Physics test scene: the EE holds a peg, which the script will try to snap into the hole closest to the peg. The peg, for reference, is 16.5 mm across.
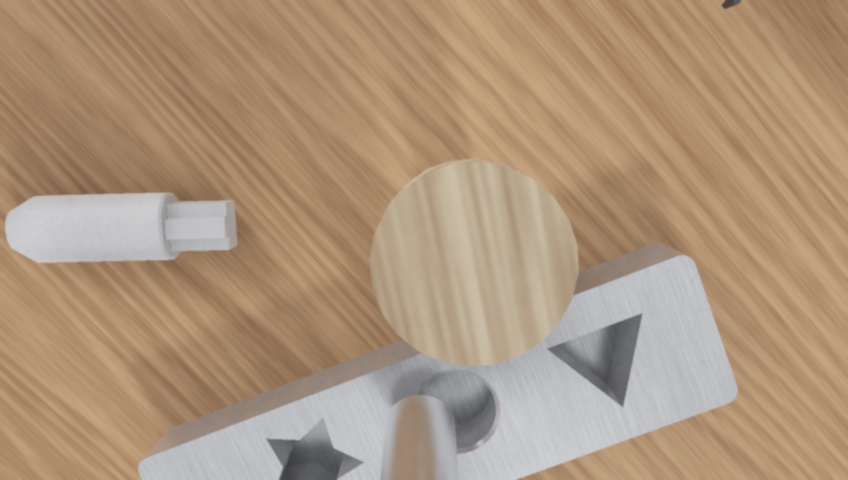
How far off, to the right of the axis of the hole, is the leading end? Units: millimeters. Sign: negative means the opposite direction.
-8.5

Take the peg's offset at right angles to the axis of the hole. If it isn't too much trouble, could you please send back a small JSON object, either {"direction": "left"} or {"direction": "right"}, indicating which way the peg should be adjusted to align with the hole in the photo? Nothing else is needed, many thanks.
{"direction": "right"}

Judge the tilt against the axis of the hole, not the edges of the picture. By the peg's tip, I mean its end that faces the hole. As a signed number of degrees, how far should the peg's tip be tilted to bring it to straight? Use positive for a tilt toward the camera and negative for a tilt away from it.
-8°

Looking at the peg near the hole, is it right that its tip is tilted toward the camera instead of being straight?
Yes

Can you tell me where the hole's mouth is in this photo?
[455, 412]

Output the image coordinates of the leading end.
[420, 425]

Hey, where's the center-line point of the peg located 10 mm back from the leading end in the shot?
[419, 451]

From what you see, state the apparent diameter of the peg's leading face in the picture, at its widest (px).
69

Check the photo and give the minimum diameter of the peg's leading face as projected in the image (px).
59

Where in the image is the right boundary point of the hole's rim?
[496, 411]

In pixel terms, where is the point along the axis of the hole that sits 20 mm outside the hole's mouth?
[457, 451]

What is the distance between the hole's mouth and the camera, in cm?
16.7 cm

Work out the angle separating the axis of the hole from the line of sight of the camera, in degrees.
25

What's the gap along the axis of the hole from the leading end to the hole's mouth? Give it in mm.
7.4 mm

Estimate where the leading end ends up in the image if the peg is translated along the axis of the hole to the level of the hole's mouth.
[420, 411]

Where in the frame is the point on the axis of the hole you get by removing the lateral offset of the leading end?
[456, 425]
